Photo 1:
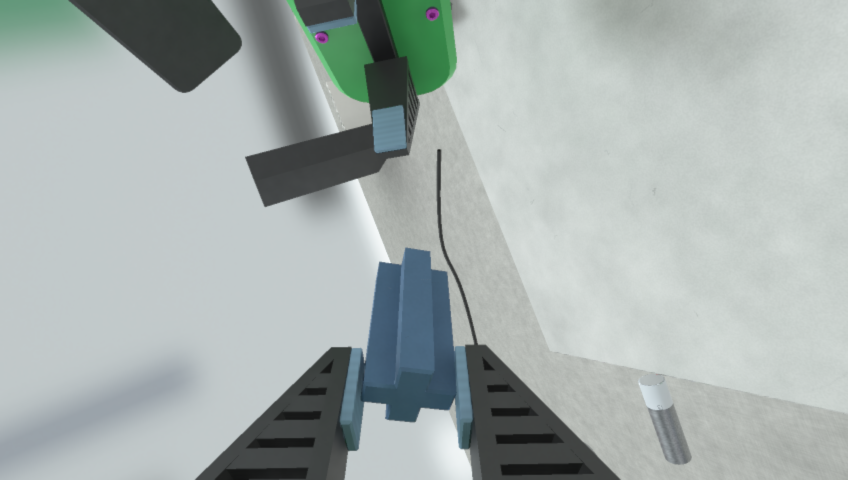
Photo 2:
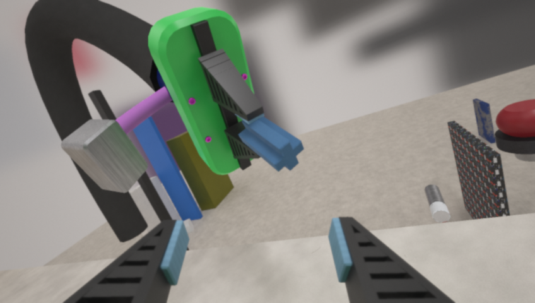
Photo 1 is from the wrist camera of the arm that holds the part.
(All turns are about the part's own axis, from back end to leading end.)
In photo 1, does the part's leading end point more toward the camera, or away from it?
away
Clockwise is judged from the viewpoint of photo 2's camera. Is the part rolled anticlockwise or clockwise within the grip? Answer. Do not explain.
anticlockwise
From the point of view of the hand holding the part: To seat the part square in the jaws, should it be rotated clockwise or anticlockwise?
anticlockwise
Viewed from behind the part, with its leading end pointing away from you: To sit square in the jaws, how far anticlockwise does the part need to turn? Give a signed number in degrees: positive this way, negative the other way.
13
